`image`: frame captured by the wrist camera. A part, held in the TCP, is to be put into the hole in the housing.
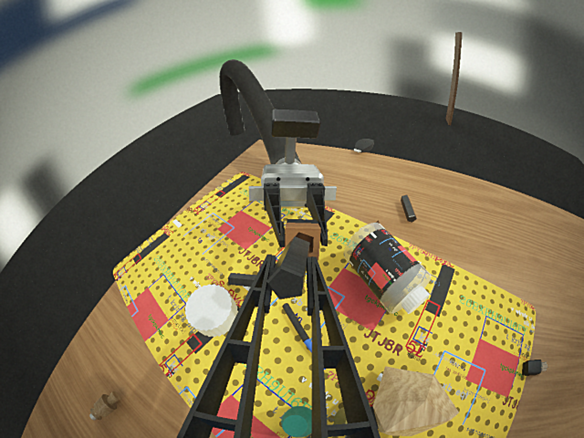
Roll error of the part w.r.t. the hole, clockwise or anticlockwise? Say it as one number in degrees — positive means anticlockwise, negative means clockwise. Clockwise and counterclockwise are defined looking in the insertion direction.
-1.5
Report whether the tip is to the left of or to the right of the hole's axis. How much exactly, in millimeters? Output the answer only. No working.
2.9 mm left
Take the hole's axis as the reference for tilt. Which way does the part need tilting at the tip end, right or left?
Left
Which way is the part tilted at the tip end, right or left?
Right
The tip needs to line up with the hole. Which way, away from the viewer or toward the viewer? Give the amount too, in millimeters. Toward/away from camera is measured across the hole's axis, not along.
4.7 mm away
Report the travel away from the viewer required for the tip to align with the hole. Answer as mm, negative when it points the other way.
4.7
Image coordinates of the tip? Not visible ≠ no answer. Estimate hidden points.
[298, 248]
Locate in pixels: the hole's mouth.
[302, 244]
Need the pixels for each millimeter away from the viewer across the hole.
1.3
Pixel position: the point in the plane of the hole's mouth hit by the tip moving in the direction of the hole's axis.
[297, 238]
